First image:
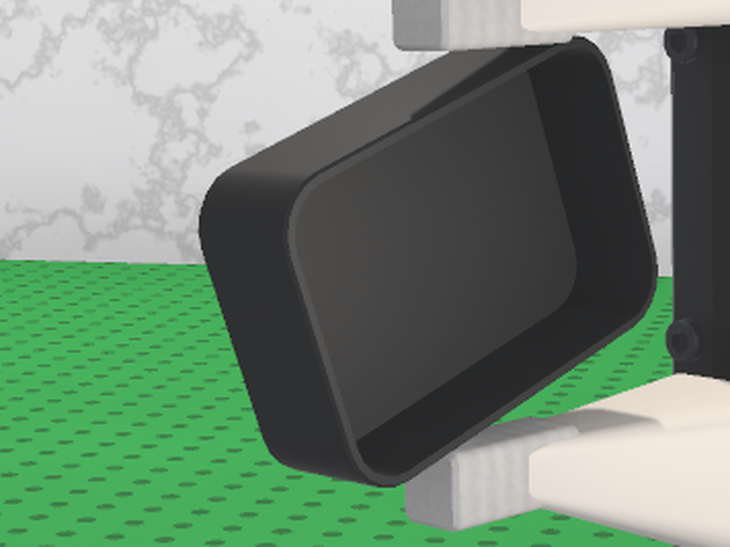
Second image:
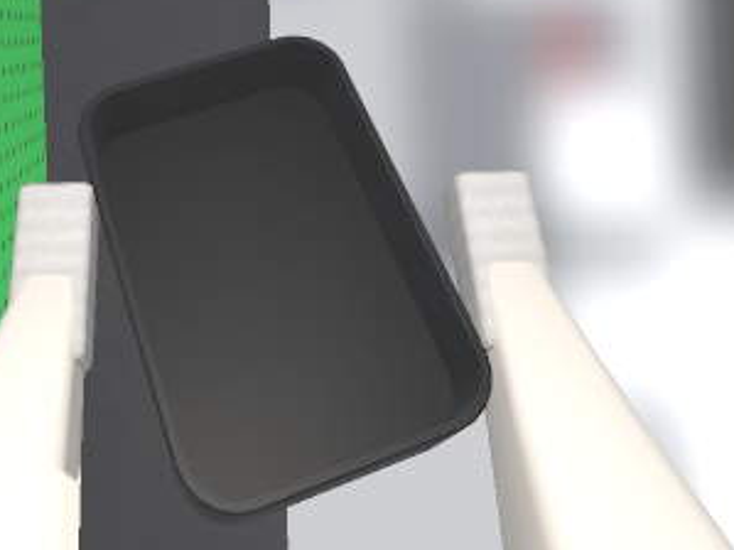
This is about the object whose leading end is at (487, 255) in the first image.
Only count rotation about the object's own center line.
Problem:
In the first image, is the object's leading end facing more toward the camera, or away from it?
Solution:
Toward
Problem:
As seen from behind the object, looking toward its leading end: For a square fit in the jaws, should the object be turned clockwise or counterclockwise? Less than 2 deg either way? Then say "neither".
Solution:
Counterclockwise
